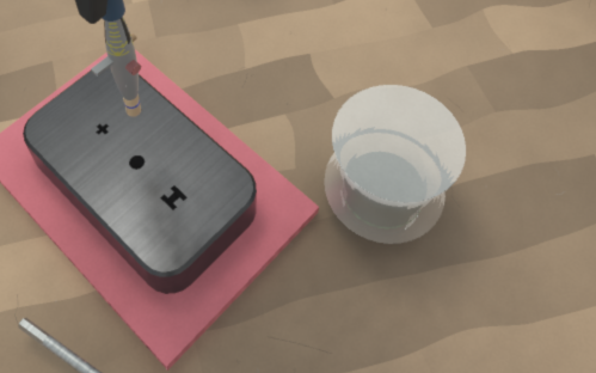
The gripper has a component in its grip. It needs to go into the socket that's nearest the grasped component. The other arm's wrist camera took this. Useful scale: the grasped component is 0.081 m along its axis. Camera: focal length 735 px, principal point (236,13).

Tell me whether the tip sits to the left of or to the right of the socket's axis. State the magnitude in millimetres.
Right, 3 mm

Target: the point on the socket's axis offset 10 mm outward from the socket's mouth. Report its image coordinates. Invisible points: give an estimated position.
(133,147)

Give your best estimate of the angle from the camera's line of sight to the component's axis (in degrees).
32 degrees

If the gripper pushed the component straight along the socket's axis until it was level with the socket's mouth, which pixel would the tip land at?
(143,152)

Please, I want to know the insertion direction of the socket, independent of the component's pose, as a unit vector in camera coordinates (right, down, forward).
[0.02, 0.63, 0.78]

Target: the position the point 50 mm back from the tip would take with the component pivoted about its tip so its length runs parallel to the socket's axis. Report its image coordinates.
(109,7)

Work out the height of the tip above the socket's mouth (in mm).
27 mm

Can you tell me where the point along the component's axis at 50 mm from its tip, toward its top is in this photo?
(111,6)

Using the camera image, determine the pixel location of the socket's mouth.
(136,162)

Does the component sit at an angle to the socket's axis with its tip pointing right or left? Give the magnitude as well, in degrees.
Left, 1 degree

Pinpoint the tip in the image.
(133,110)

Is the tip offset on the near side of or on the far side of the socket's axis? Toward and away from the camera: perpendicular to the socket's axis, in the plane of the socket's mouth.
Far side

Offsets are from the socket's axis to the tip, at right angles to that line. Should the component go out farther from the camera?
No

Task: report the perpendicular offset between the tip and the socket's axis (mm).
4 mm
